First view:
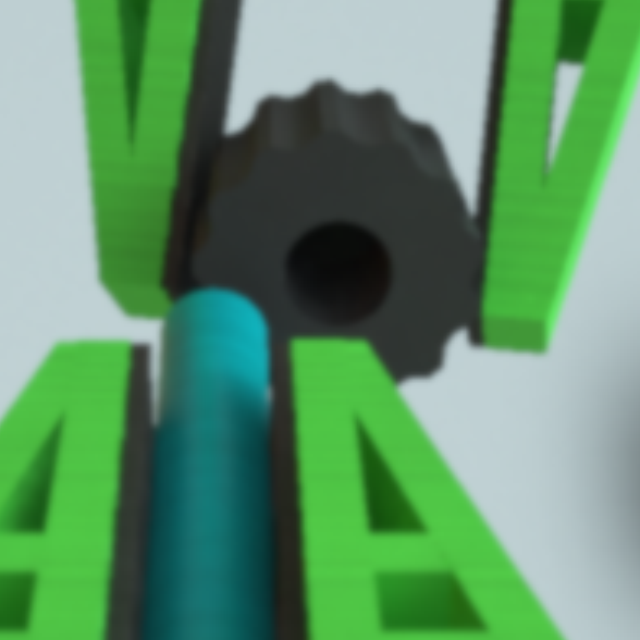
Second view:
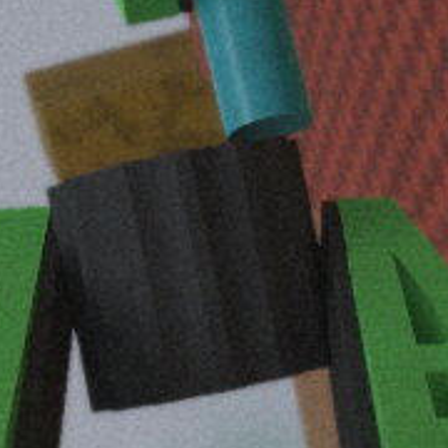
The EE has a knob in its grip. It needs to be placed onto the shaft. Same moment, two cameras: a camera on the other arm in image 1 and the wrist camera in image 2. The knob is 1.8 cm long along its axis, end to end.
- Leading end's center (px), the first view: [338, 274]
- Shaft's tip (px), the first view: [213, 336]
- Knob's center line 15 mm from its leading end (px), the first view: [331, 218]
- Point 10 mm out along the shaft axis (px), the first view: [214, 273]
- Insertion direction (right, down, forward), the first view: [0.00, 0.50, -0.87]
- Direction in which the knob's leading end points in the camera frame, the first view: [-0.02, 0.34, -0.94]
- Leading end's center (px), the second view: [171, 165]
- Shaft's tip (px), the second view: [270, 129]
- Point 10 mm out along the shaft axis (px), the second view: [297, 243]
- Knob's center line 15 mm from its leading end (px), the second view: [209, 347]
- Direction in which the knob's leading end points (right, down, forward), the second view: [-0.20, -0.98, 0.01]
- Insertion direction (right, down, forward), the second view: [-0.22, -0.96, 0.18]
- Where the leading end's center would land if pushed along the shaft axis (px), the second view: [166, 139]
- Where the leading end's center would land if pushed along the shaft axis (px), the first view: [339, 288]
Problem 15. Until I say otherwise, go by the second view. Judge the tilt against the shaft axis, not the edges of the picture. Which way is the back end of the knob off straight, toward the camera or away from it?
Away from the camera, by 10°.
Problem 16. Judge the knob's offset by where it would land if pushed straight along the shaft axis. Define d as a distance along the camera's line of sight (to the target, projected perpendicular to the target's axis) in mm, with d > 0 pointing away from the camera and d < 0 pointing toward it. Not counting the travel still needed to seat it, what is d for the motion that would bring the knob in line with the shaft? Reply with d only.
4.3
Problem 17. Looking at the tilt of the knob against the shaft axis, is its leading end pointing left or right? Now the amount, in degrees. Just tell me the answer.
Right, 1 deg
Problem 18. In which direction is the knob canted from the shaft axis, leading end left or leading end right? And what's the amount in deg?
Right, 1 deg
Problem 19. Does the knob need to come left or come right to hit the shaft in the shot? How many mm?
Right, 8.5 mm
